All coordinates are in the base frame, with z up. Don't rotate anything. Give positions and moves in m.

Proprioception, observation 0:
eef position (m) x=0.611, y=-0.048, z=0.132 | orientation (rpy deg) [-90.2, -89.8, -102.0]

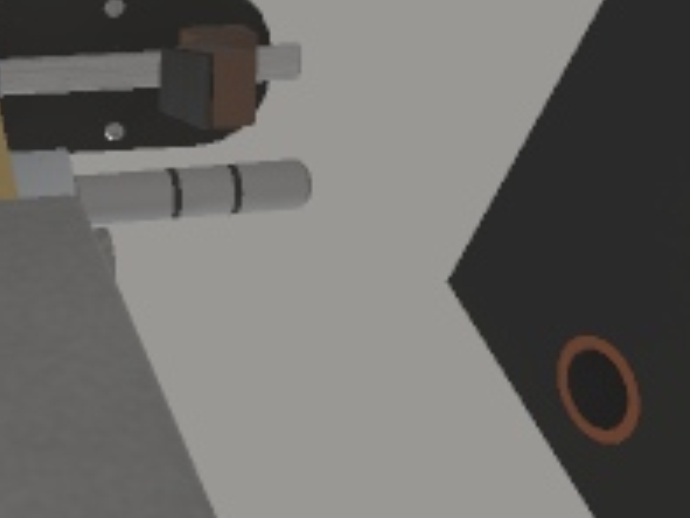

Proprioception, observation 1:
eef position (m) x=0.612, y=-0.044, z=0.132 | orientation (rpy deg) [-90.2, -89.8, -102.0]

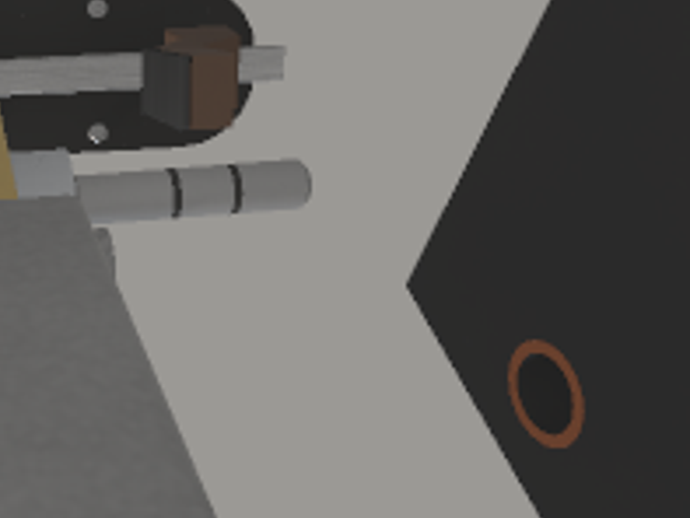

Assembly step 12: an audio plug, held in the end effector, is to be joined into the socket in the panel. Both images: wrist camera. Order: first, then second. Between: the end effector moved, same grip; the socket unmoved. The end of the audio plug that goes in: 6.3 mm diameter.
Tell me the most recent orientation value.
[-90.2, -89.8, -102.0]
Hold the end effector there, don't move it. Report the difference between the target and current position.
x=0.000, y=0.000, z=0.000
